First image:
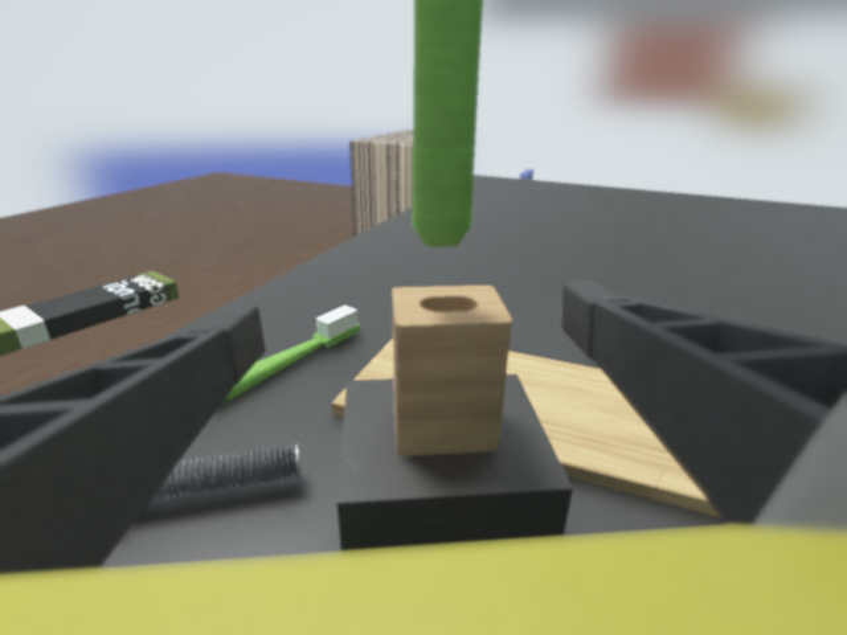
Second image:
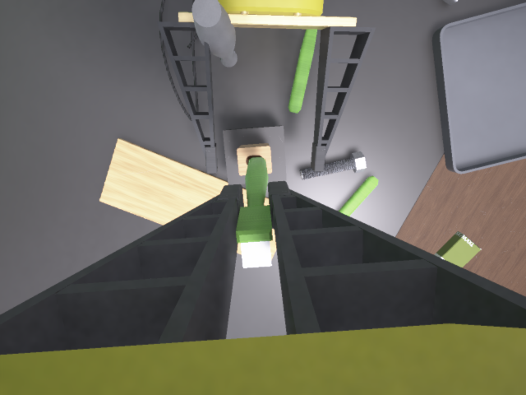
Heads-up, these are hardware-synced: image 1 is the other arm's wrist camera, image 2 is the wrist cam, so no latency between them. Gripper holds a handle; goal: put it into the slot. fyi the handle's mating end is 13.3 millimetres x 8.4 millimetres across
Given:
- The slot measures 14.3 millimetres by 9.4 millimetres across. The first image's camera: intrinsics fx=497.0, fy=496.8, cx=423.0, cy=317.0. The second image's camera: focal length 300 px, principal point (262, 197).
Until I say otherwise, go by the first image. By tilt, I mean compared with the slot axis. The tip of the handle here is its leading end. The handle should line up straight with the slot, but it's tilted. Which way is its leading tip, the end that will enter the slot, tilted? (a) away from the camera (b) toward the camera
b
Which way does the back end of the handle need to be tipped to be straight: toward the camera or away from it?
The back end needs to be tipped toward the camera.
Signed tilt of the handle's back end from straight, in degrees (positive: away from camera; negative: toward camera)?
+2°
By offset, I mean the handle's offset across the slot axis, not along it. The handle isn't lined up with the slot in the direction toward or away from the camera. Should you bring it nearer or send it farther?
Farther
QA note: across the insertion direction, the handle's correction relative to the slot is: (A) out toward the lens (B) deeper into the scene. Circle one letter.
B
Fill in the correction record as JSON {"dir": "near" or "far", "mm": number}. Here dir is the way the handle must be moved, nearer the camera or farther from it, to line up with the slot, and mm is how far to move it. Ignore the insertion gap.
{"dir": "far", "mm": 1}
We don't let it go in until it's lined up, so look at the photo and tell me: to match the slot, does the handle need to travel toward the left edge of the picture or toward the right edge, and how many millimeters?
Toward the right edge, 2 mm
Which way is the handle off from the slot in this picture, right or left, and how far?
Left, 2 mm
